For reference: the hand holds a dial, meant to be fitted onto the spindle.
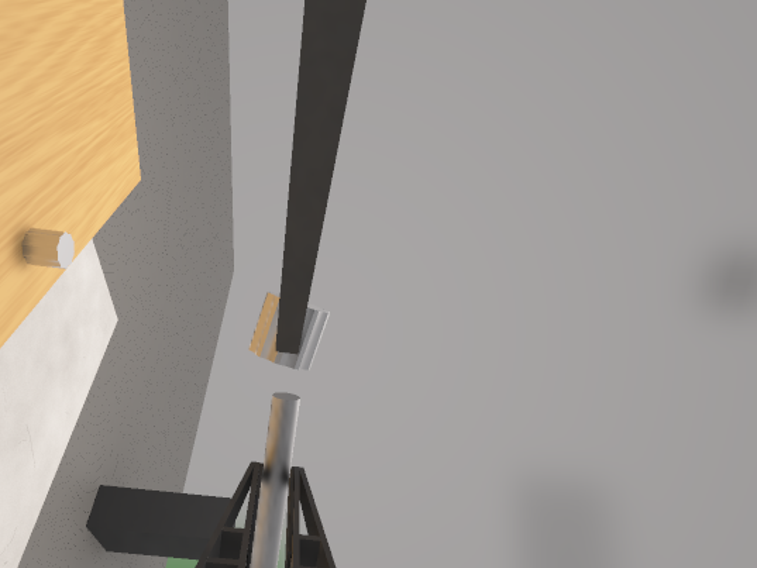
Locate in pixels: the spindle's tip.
[286, 396]
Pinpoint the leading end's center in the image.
[279, 358]
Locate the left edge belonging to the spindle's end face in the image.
[272, 394]
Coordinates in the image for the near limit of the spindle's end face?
[286, 400]
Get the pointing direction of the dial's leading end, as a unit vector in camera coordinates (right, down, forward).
[-0.33, 0.94, 0.11]
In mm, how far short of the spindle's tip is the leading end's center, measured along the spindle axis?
11.0 mm
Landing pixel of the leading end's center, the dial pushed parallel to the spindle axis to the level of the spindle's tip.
[275, 393]
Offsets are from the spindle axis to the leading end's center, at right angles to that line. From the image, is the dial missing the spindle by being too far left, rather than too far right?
Yes
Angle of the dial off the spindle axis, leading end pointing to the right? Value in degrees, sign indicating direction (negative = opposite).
-11
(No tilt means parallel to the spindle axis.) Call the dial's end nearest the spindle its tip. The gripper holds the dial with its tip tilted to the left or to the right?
The tip is tilted to the left.
